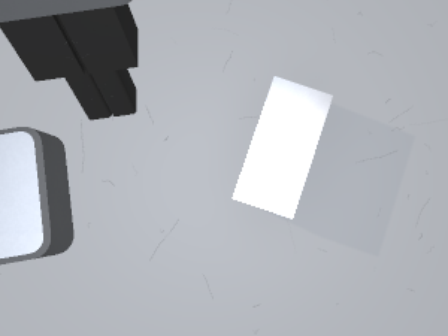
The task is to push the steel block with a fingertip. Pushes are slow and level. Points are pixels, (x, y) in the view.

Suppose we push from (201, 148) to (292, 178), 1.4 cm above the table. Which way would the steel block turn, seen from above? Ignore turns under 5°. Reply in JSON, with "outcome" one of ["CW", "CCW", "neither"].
{"outcome": "CCW"}
